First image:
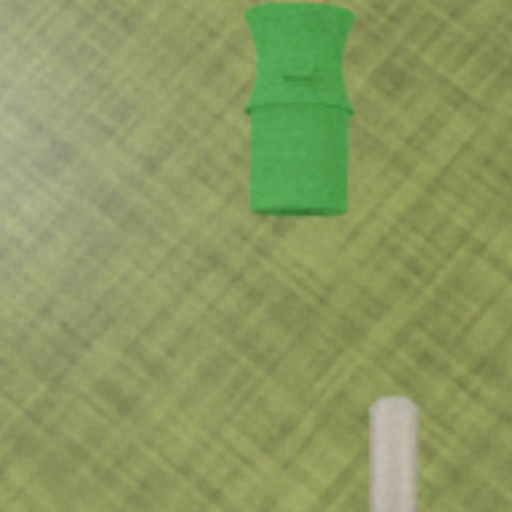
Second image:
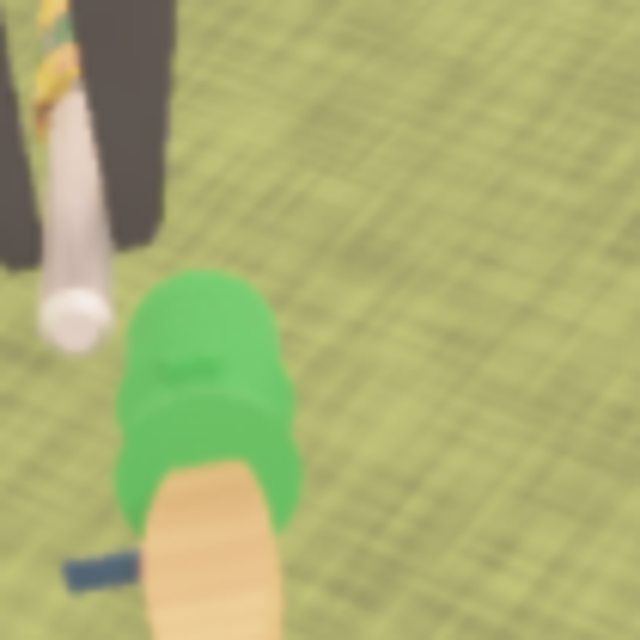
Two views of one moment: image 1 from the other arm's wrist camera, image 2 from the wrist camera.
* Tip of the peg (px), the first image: (393, 398)
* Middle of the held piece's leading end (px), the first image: (298, 213)
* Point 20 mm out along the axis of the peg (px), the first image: (394, 268)
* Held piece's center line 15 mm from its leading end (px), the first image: (299, 107)
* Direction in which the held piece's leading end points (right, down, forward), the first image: [-0.01, 0.99, 0.12]
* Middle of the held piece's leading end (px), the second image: (202, 339)
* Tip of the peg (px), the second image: (75, 330)
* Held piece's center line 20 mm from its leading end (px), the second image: (206, 438)
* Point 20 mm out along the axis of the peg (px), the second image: (72, 415)
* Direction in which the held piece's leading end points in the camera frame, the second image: [0.02, -0.50, 0.87]
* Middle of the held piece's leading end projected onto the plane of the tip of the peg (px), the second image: (194, 226)
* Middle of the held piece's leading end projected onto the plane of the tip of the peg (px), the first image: (299, 402)
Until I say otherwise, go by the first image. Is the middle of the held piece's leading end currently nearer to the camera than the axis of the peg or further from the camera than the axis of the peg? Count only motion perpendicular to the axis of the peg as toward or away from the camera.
Nearer
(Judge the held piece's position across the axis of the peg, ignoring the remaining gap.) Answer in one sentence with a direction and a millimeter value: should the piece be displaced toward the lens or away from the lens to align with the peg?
It should be displaced 8.8 mm away from the lens.
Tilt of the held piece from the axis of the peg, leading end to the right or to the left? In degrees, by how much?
0.7 deg left
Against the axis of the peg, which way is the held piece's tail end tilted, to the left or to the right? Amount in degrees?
0.7 deg right
